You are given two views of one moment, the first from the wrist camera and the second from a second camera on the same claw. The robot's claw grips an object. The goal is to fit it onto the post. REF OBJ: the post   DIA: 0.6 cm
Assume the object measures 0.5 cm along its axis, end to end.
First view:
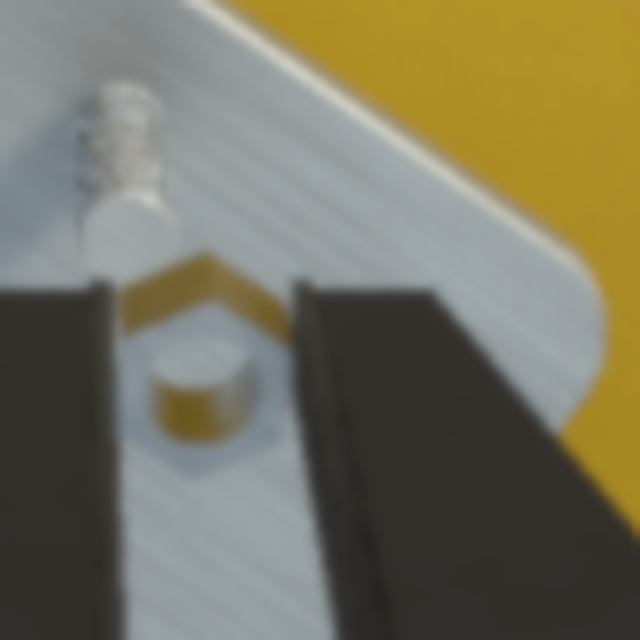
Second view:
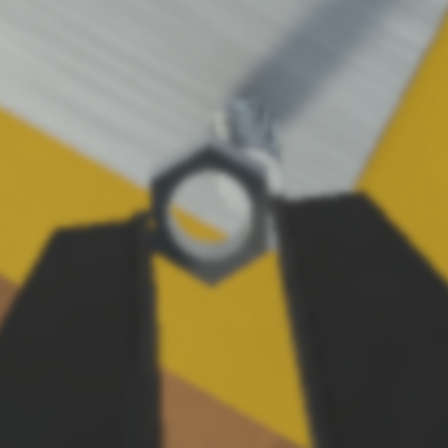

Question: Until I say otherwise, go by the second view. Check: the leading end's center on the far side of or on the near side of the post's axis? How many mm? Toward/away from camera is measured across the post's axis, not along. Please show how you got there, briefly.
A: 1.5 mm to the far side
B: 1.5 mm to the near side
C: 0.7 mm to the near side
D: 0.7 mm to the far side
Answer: The second view: leading end at (210, 200), post at (251, 182)
The first view: leading end at (195, 335), post at (127, 241)
Let g be the gap along the axis, d the offset away from the second view's camera, and s the offset to the right in the second view
s ≈ -3.6 mm
In the second view it looks 1.0 mm out along the axis: 0.31 g + 0.95 d + 0.03 s = 1.0
In the first view it looks 5.3 mm out along the axis: 0.45 g - 0.89 d - 0.08 s = 5.3
Solving: g = 8.2 mm, d = -1.5 mm
Answer: B

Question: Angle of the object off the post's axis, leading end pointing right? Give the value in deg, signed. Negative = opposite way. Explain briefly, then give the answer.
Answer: Leading end at (210, 200)
10 mm back along its center line: (209, 231)
If it were straight, that would be at (213, 244)
The difference has a component of 2.5 px left
At about 12.83 px/mm, that's 2.5 / 12.83 = 0.2 mm
Its back end leans asin(0.2 / 10) = 1° that way, so its leading end points right
Answer: 1

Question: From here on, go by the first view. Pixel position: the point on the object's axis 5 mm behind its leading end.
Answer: (202, 390)

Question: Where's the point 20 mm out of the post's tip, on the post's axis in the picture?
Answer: (141, 423)

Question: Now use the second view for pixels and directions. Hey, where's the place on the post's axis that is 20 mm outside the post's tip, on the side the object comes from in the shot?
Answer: (263, 268)

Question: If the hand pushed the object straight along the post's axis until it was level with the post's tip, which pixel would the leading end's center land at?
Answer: (208, 168)

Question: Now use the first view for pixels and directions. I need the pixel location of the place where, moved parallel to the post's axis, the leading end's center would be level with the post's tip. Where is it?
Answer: (187, 266)

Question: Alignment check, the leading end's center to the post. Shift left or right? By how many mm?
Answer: Left, 3.4 mm

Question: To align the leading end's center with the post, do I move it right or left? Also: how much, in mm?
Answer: Left, 3.4 mm
